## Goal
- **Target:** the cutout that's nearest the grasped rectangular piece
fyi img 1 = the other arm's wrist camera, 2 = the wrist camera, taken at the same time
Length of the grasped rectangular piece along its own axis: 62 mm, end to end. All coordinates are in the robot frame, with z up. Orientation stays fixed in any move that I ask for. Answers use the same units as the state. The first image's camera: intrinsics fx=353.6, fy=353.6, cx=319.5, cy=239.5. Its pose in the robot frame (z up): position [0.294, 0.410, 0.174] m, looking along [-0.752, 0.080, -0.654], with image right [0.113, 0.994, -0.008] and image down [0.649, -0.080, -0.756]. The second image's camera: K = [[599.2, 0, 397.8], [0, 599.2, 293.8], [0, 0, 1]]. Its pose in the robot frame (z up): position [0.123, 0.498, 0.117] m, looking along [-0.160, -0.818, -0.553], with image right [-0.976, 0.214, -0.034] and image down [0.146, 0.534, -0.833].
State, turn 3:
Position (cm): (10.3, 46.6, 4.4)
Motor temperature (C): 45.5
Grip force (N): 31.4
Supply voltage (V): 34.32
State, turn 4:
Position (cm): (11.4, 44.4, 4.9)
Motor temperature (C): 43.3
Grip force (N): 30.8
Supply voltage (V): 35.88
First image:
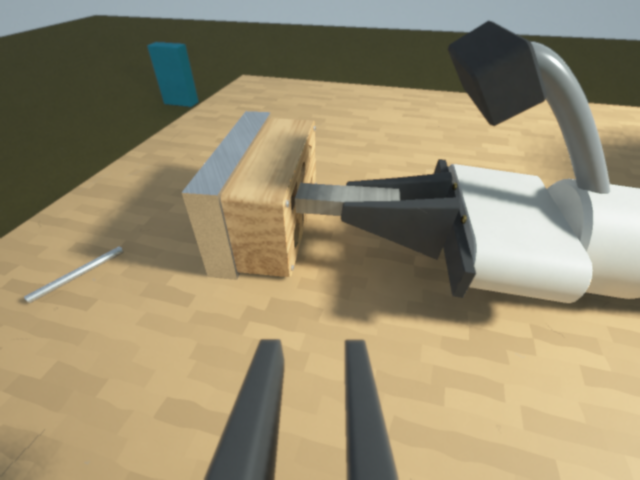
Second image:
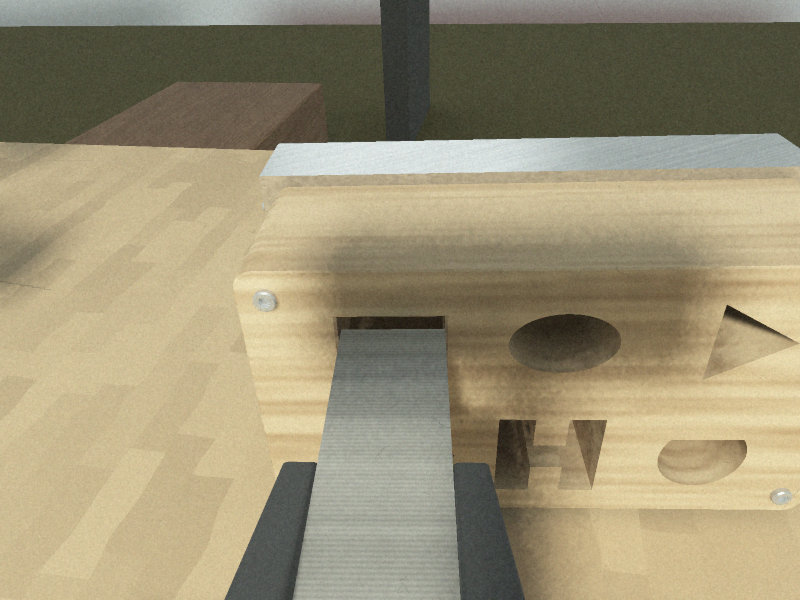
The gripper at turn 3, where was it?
(10.3, 46.6, 4.4)
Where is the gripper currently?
(11.4, 44.4, 4.9)
